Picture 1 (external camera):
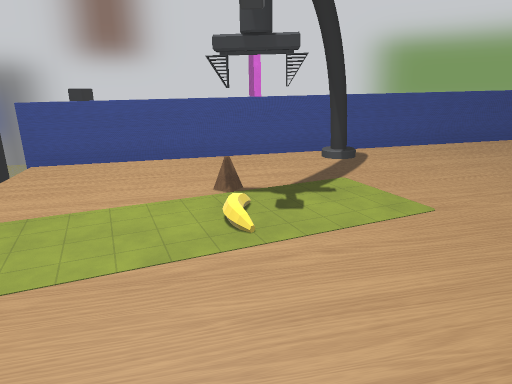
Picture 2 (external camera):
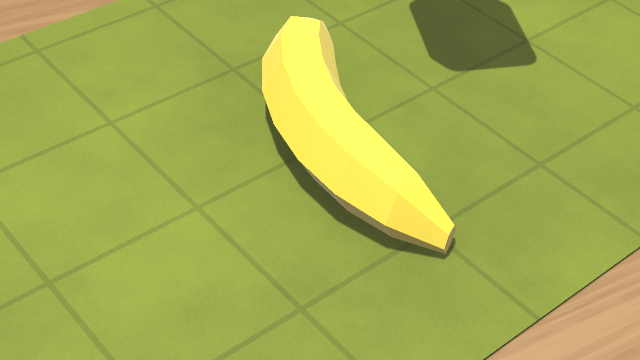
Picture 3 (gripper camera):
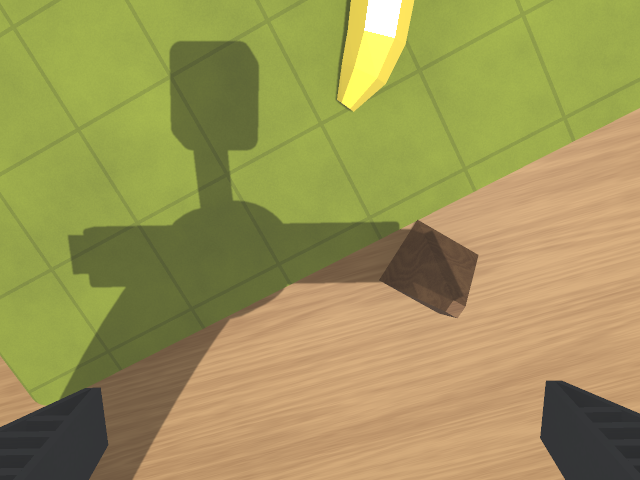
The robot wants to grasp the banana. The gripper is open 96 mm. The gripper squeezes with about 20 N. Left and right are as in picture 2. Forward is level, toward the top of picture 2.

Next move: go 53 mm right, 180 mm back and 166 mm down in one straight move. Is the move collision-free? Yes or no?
Yes
